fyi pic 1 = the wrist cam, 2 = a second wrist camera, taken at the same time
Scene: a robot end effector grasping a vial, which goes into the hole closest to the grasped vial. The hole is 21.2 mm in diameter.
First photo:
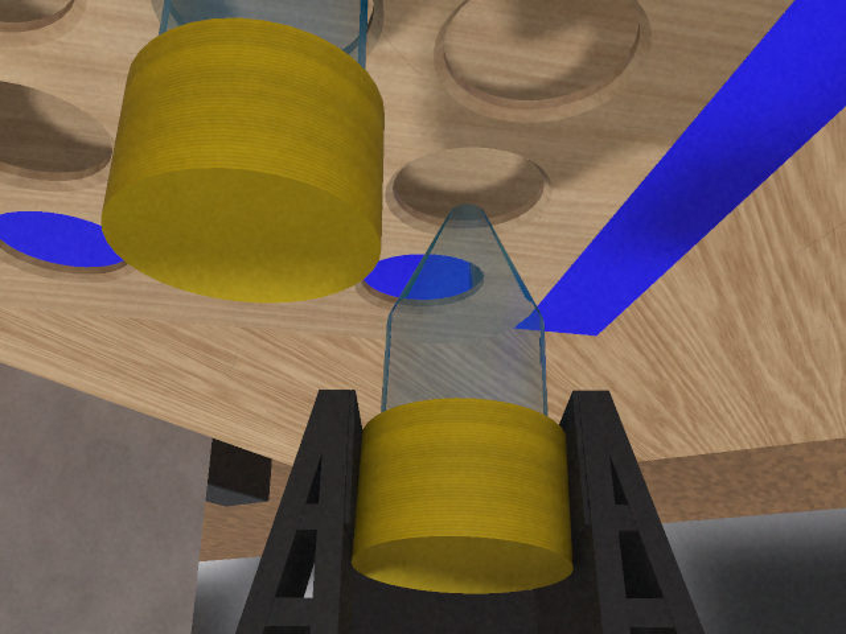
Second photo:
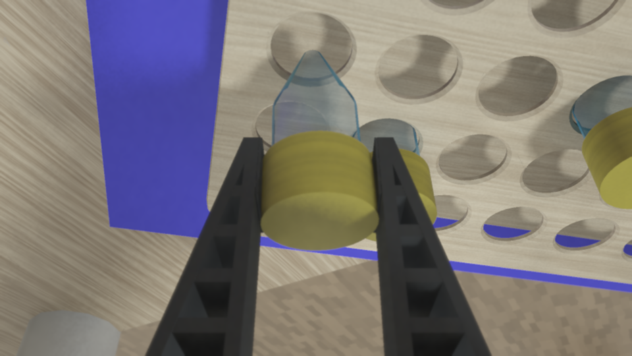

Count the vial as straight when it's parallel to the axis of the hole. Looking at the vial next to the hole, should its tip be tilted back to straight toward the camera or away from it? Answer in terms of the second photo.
Its tip should be tilted back away from the camera.

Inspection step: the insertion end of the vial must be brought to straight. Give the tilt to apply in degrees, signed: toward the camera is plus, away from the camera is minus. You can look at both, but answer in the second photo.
-7°

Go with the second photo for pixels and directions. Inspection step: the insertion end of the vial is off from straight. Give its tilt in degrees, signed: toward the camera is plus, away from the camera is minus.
7°

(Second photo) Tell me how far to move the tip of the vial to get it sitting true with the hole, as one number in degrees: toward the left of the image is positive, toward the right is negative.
-2°

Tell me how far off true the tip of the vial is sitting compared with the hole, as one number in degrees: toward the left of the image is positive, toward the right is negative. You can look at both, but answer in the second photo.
2°
